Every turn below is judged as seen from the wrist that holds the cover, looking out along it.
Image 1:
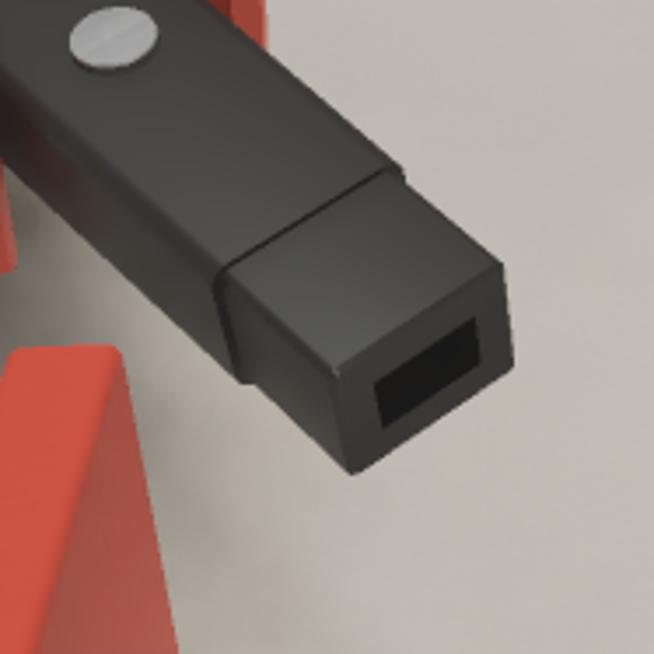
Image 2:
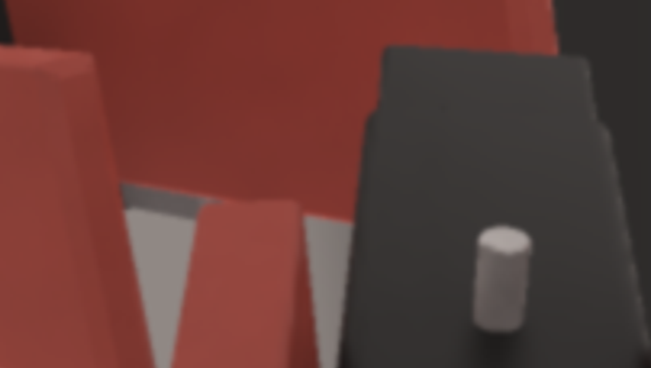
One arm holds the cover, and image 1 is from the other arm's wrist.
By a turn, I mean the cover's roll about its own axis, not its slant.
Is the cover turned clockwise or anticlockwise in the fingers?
clockwise
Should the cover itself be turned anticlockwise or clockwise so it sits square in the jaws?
anticlockwise
